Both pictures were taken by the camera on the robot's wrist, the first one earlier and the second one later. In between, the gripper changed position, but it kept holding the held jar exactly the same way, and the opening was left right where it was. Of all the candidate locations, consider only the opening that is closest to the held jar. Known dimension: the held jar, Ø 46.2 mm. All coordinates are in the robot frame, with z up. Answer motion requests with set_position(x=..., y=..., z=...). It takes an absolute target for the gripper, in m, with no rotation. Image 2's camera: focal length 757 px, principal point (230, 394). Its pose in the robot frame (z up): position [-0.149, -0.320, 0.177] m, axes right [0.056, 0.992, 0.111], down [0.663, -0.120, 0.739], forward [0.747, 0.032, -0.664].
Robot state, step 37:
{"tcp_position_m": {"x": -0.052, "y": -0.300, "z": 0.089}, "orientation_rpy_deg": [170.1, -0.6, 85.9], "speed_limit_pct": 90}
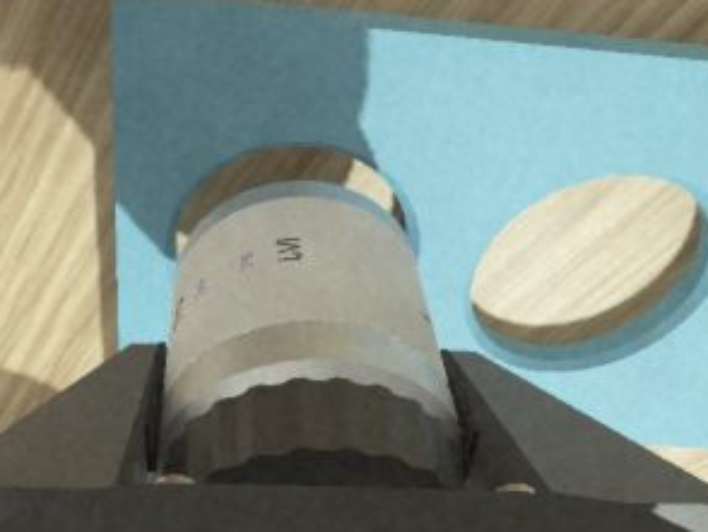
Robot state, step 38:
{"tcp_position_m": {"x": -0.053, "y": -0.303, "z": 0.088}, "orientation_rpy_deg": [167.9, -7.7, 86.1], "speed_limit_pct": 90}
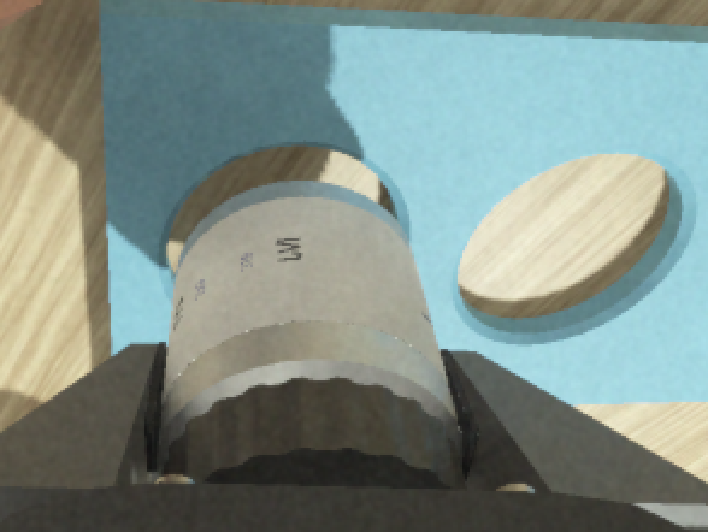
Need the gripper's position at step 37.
{"x": -0.052, "y": -0.300, "z": 0.089}
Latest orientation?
[167.9, -7.7, 86.1]
